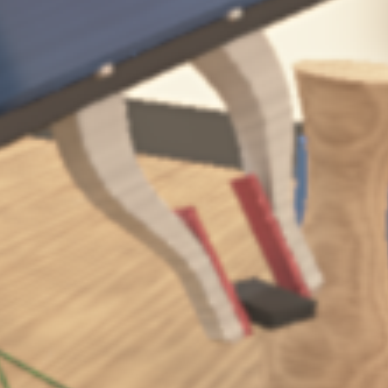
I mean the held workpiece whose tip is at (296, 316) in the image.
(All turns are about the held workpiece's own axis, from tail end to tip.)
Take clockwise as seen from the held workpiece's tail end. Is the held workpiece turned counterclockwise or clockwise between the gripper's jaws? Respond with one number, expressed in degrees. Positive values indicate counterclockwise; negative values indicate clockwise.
19
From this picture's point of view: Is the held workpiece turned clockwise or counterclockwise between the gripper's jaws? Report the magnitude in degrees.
clockwise, 19 deg
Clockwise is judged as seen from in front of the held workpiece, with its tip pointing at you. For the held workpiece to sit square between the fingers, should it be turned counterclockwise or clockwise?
counterclockwise
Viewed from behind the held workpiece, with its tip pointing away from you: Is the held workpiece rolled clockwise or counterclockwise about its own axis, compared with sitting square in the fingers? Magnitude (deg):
counterclockwise, 19 deg
